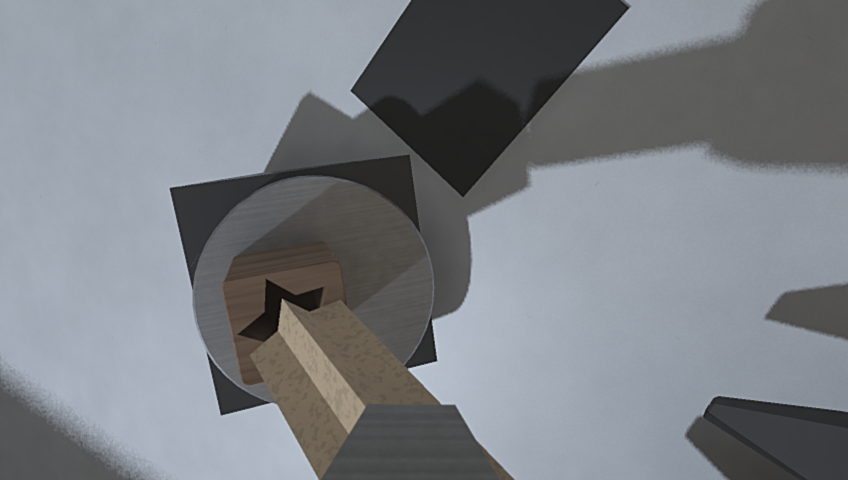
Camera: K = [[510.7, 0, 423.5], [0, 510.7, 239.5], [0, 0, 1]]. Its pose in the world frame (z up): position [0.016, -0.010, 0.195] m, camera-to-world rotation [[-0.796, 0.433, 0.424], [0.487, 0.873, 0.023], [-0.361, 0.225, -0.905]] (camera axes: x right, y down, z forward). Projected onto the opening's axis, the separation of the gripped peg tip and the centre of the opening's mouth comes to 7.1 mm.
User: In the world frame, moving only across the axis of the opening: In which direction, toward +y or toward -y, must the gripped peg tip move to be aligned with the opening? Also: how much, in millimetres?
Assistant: -y, 2.8 mm

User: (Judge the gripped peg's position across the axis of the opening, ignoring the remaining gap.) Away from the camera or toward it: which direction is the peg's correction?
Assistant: Toward the camera.

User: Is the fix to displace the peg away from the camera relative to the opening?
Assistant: No

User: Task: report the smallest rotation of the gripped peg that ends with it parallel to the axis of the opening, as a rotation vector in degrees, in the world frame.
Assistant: [17, 9, 9]

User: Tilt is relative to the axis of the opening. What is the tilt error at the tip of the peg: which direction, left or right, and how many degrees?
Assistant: Left, 16°

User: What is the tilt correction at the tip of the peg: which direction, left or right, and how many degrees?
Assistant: Right, 16°

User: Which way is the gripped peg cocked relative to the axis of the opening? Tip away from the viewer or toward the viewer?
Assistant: Toward

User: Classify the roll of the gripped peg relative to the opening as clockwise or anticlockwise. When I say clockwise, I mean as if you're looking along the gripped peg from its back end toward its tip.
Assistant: Clockwise

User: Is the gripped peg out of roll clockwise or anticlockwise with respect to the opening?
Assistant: Clockwise

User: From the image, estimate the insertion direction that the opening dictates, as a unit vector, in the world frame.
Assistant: [0.56, -0.24, -0.79]

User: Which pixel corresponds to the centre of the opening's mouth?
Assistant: (291, 322)

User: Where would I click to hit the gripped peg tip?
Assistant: (302, 337)

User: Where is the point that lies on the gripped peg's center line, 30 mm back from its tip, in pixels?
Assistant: (350, 401)

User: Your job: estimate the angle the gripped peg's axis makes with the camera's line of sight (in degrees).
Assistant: 38°

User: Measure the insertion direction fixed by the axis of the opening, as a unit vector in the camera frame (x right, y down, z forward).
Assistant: [-0.28, -0.15, 0.95]

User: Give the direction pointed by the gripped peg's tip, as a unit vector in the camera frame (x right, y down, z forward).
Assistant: [-0.55, -0.35, 0.76]

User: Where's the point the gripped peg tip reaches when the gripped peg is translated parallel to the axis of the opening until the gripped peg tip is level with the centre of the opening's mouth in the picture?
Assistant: (300, 328)
